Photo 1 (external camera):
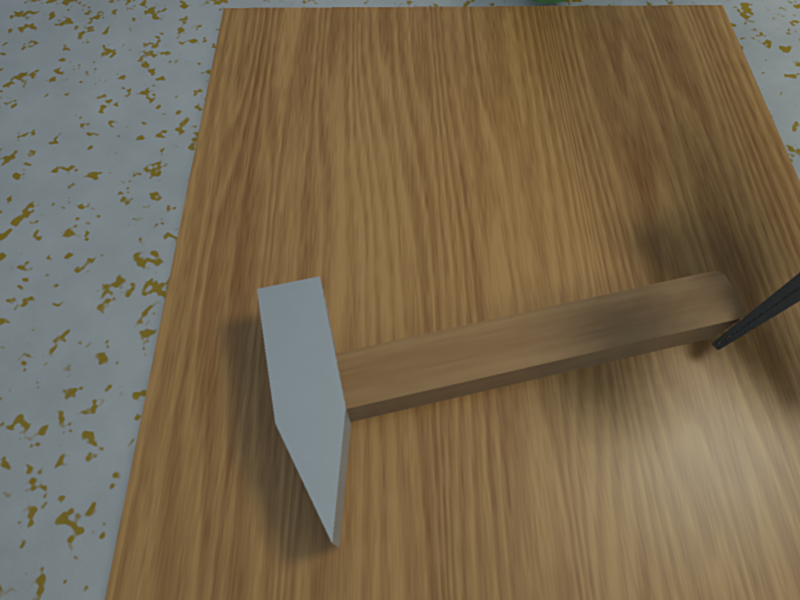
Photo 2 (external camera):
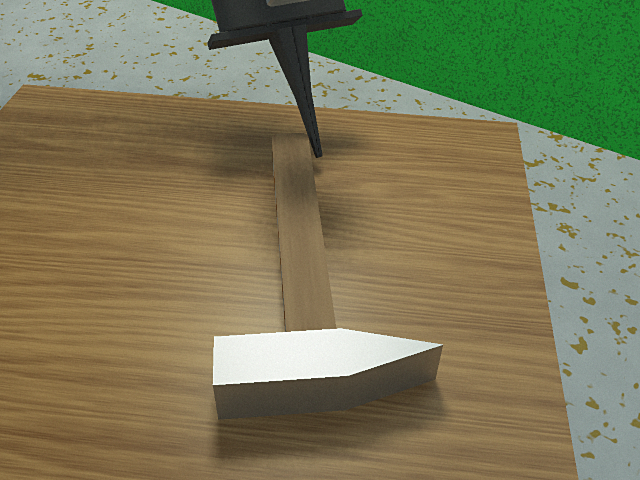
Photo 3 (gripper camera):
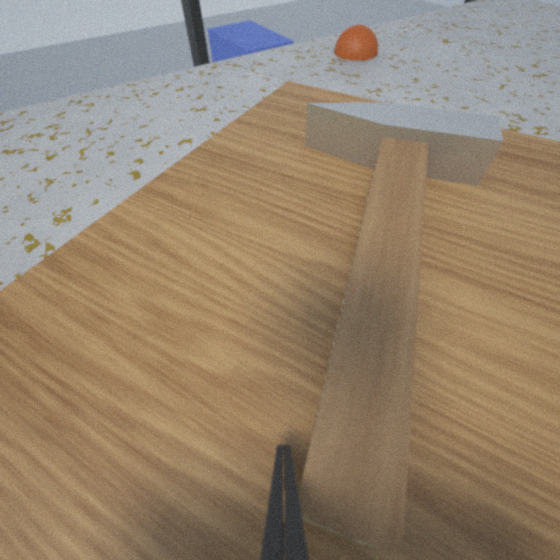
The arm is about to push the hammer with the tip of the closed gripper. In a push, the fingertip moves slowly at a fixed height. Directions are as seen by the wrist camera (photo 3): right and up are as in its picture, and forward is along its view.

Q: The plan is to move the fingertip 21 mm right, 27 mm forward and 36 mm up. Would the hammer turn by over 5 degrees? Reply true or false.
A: false
